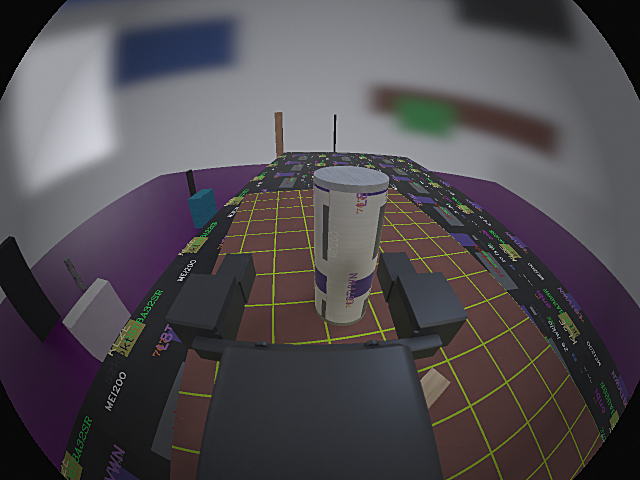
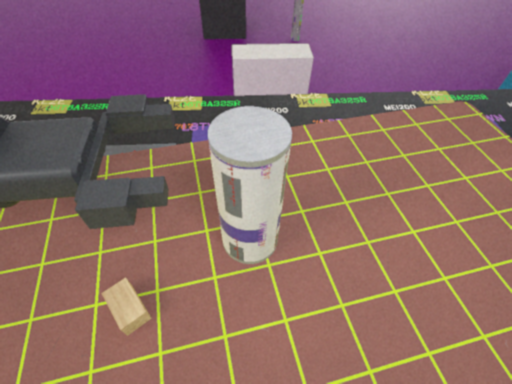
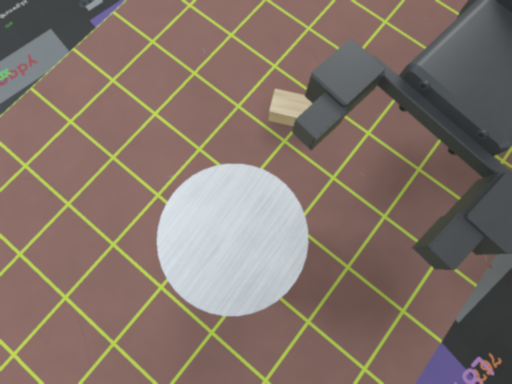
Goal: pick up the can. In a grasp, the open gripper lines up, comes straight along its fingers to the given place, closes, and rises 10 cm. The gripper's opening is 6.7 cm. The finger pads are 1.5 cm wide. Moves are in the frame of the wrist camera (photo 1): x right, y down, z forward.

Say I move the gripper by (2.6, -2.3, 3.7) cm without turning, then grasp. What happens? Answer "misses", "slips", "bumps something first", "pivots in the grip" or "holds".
slips

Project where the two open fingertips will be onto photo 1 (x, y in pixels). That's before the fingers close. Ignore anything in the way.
(306, 225) and (399, 225)

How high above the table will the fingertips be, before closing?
10.1 cm

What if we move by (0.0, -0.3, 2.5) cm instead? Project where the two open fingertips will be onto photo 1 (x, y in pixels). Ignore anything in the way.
(265, 255) and (368, 254)

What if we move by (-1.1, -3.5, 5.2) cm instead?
(261, 212) and (346, 211)

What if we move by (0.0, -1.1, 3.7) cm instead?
(269, 242) and (364, 242)

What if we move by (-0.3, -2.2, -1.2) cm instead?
(240, 221) and (379, 220)
